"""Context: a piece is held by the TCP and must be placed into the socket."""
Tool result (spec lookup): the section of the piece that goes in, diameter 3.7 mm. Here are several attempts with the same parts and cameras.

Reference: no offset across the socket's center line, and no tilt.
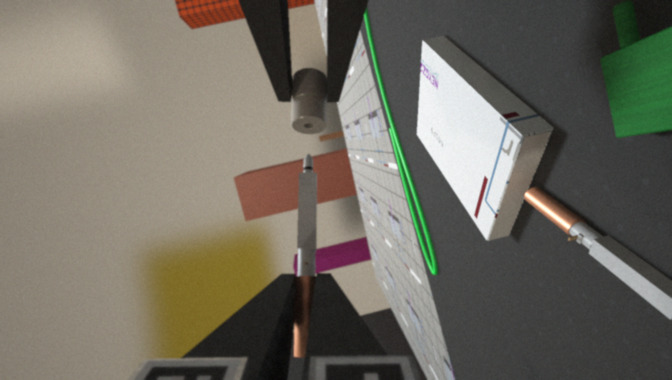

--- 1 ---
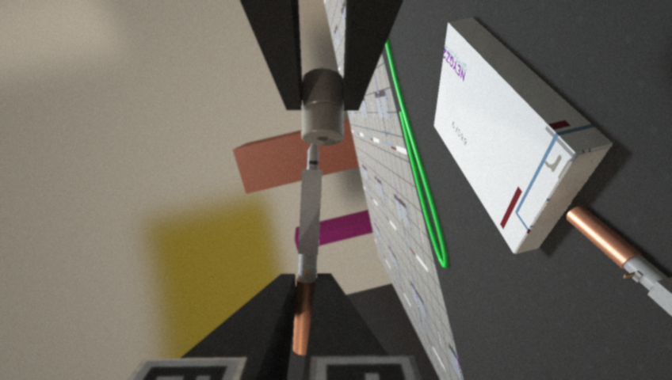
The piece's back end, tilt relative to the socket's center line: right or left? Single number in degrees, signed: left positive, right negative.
3
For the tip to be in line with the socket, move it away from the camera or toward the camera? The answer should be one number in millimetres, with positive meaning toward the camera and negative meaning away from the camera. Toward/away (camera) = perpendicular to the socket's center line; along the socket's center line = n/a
-2.5
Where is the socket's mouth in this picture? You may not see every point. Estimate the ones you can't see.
(322,138)
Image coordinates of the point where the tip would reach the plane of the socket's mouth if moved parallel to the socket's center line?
(313,136)
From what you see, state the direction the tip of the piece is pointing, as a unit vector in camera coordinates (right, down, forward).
[0.05, -1.00, -0.07]

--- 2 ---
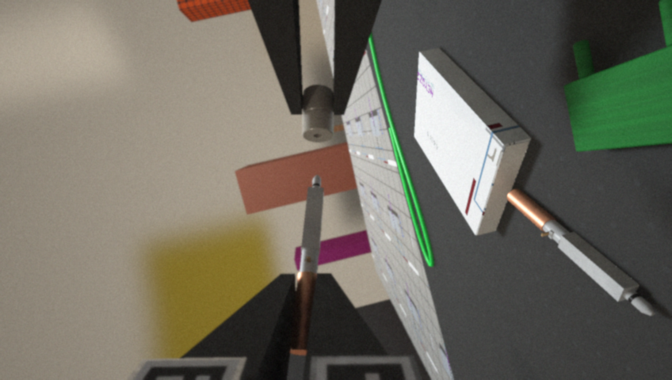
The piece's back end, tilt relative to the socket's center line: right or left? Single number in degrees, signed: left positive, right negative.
4
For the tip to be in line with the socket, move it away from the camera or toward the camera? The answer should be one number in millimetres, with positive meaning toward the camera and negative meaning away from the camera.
-1.4
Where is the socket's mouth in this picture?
(317,136)
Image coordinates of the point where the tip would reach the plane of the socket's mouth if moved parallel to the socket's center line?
(317,134)
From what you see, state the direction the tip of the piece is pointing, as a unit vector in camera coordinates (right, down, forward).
[0.04, -0.79, 0.61]

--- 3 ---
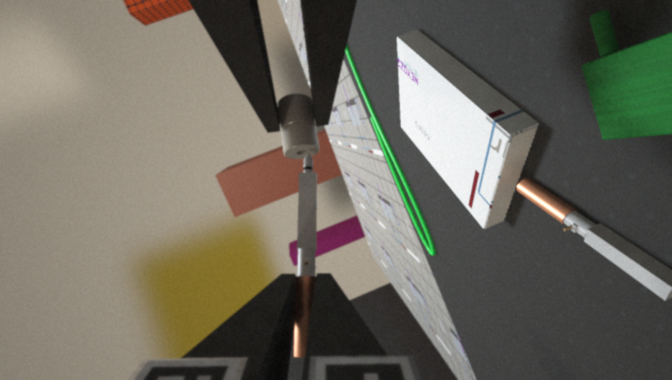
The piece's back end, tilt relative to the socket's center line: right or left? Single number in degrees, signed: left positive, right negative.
9
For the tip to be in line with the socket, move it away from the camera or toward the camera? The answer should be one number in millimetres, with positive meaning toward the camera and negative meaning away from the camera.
-3.3
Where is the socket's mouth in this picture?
(301,152)
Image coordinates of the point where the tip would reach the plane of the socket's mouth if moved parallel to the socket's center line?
(307,148)
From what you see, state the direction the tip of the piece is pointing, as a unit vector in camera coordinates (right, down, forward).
[-0.01, -0.95, 0.31]

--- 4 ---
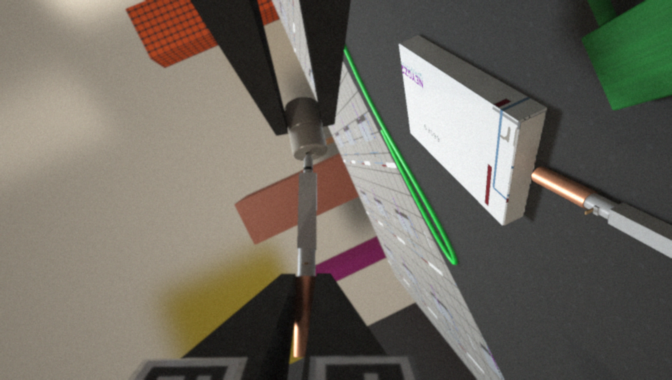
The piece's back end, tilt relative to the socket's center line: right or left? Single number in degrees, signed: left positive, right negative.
11
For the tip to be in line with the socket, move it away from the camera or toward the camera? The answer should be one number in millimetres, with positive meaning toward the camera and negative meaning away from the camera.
-5.3
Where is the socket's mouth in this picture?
(310,153)
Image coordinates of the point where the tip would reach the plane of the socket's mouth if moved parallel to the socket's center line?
(307,148)
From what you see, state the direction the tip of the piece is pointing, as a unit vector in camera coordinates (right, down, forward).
[-0.01, -0.95, 0.31]

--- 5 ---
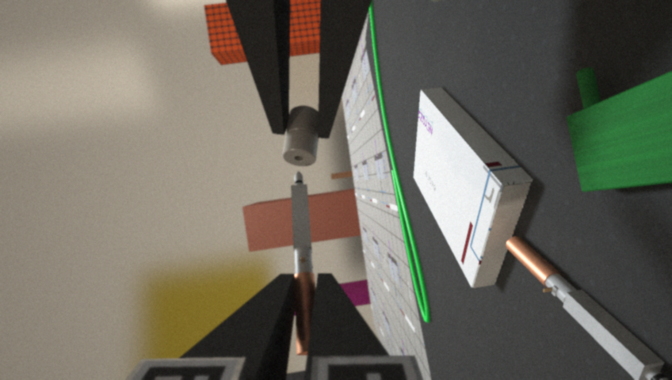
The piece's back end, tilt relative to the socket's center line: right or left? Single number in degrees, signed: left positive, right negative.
-9
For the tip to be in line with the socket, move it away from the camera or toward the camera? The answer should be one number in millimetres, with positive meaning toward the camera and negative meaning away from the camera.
3.8
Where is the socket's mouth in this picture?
(299,158)
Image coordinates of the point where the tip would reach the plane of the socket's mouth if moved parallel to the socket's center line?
(299,162)
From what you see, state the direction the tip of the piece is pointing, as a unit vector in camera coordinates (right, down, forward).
[-0.11, -0.82, 0.56]

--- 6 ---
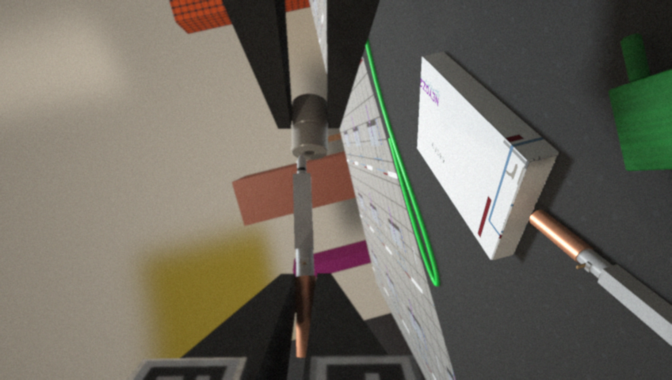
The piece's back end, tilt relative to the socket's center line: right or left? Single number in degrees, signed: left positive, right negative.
-2
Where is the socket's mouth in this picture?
(309,153)
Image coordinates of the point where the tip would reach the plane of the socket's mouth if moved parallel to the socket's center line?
(301,153)
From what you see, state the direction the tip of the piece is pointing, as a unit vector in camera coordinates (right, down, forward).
[-0.06, -0.94, 0.32]

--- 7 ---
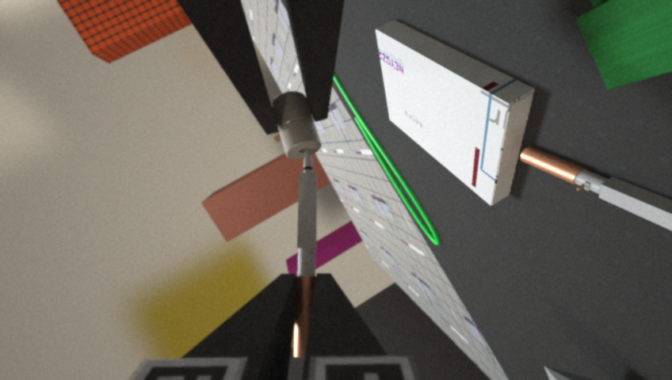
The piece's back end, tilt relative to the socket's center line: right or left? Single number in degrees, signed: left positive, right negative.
17
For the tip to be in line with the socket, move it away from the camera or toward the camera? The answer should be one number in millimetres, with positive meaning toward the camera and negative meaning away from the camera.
0.7
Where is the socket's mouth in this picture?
(304,150)
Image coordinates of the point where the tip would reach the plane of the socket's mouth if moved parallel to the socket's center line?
(307,150)
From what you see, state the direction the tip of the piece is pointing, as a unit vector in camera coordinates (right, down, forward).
[-0.01, -0.95, 0.31]
